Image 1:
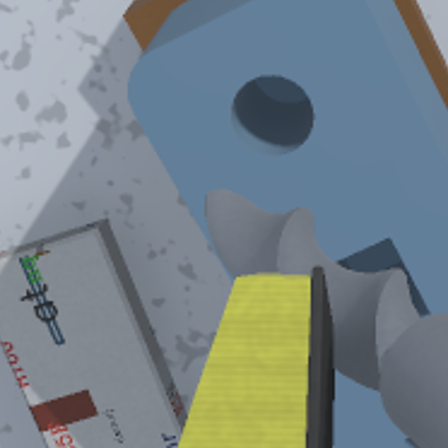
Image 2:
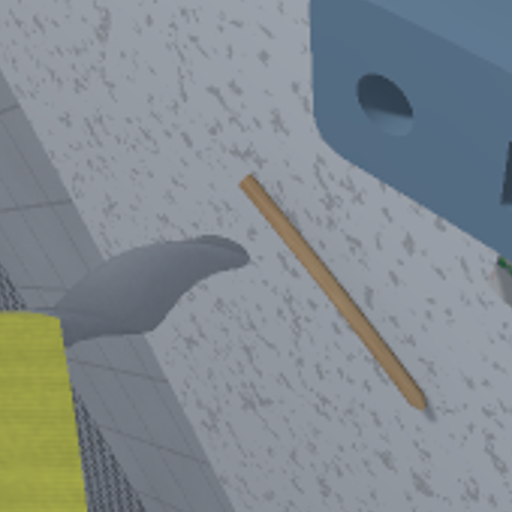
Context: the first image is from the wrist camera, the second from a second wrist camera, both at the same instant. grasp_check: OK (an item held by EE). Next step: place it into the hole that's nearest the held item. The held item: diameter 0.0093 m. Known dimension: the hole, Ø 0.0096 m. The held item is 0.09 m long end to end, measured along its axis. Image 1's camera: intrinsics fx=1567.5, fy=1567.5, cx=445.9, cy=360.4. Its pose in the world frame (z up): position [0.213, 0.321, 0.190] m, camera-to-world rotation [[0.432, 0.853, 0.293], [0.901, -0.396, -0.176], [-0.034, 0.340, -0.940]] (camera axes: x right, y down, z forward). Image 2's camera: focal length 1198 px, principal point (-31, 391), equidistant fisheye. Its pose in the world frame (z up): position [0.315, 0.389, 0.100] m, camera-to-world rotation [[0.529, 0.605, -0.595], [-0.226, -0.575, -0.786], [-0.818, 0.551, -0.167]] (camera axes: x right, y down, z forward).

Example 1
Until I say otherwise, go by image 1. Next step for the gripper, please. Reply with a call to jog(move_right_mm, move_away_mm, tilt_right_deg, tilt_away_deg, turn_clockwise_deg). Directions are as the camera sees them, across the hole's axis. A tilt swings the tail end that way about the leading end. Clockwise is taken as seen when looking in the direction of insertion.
jog(-0.4, -0.8, -19, 14, 0)
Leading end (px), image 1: (242, 222)
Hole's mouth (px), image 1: (272, 115)
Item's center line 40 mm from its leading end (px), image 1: (389, 335)
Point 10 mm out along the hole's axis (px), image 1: (264, 141)
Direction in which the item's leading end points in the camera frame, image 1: [-0.39, -0.29, 0.88]
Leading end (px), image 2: (218, 252)
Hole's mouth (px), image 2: (384, 105)
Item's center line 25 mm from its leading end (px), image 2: (72, 323)
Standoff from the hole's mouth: 33 mm
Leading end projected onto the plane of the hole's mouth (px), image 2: (390, 109)
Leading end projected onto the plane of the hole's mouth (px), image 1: (273, 123)
